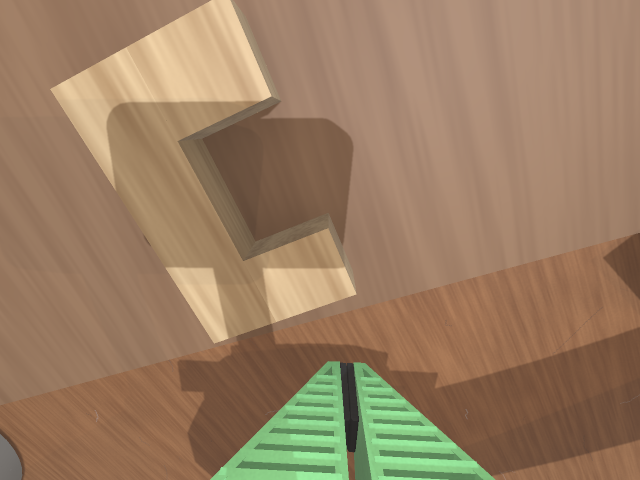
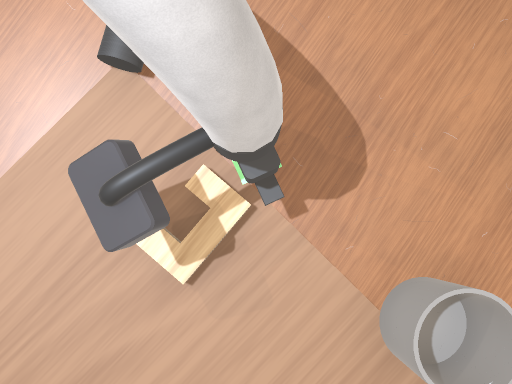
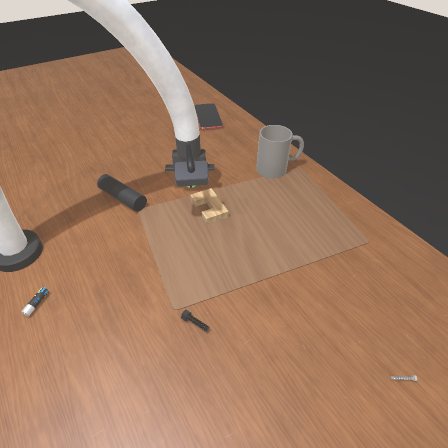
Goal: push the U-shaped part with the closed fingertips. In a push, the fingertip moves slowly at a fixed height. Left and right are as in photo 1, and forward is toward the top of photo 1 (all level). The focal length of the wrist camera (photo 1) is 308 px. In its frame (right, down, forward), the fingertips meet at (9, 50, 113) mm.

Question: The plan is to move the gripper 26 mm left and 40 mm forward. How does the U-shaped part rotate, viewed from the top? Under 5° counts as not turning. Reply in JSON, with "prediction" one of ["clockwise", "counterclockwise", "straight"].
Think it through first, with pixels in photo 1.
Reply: The push goes from (345, 377) to (269, 277).
In photo 1, it goes mostly up.
The center of mass is at (217, 200). Projected to the push's height, it's at (213, 203).
The push's line passes through the center of mass.
Pushing up, through the center of mass, slides it with almost no turn.
Answer: {"prediction": "straight"}

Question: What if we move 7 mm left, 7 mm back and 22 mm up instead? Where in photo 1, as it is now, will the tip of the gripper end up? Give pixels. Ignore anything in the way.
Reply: (324, 448)

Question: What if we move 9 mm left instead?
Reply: (321, 376)
